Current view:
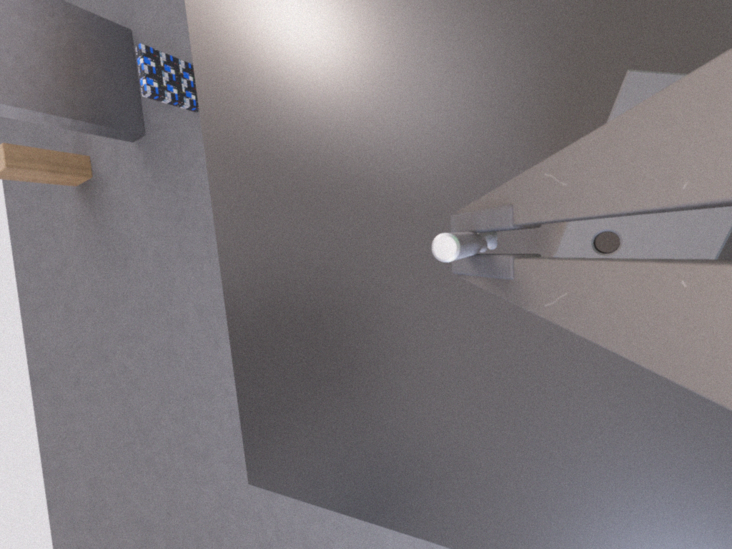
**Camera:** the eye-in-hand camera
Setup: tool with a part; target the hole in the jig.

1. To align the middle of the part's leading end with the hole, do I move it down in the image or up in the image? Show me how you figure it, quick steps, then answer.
Leading end at [492, 240], hole at [606, 242]
Gap along the axis ≈ 2.3 mm
Pushed straight in, it lands at [493, 240]
Its miss has a component of 1.9 px up in the image
Scale that way ≈ 2.56 px/mm
Offset = 1.9 / 2.56 = 0.7 mm
=> Down
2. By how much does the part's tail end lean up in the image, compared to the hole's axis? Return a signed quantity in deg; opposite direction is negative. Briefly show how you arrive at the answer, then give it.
Leading end at [492, 240]
50 mm back along its center line: [461, 245]
If it were straight, that would be at [448, 240]
The difference has a component of 4.0 px down in the image
At about 3.31 px/mm, that's 4.0 / 3.31 = 1.2 mm
Its tail end leans asin(1.2 / 50) = 1° that way, so its leading end points up in the image
=> -1
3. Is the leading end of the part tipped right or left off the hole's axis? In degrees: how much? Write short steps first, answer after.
Leading end at [492, 240]
50 mm back along its center line: [461, 245]
If it were straight, that would be at [448, 240]
The difference has a component of 13.3 px right
At about 3.18 px/mm, that's 13.3 / 3.18 = 4.2 mm
Its tail end leans asin(4.2 / 50) = 5° that way, so its leading end points left
=> Left, 5 deg
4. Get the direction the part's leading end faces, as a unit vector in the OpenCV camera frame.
[0.48, -0.11, 0.87]
